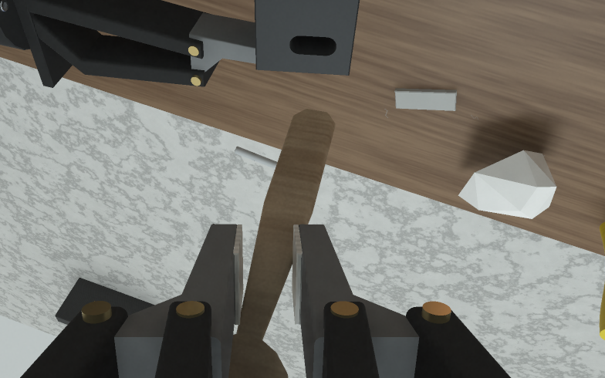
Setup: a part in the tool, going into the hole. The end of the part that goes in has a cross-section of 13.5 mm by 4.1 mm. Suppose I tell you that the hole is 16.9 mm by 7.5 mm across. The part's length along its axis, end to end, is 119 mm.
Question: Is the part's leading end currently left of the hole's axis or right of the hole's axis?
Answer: Right

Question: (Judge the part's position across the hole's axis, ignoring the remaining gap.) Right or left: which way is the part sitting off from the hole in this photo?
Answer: right

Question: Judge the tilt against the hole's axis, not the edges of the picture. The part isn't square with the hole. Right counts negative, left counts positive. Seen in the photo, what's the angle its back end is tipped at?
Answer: 9°

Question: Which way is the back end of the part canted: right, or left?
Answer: It's canted left.

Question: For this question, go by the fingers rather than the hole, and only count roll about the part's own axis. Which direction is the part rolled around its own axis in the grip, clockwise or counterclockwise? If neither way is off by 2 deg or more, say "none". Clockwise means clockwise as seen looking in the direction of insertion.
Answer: none

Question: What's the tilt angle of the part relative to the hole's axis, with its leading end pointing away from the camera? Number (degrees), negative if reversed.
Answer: -1

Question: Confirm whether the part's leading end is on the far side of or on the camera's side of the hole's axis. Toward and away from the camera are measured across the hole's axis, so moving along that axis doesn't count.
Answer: Camera's side

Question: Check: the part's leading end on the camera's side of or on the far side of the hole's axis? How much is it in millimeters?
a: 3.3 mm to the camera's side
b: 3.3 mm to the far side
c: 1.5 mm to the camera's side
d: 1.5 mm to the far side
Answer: c
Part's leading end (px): (316, 113)
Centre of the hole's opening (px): (312, 45)
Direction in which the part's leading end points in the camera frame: [0.24, -0.77, 0.59]
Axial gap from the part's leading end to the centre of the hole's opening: 39.1 mm
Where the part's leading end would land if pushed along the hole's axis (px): (320, 42)
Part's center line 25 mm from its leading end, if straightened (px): (313, 170)
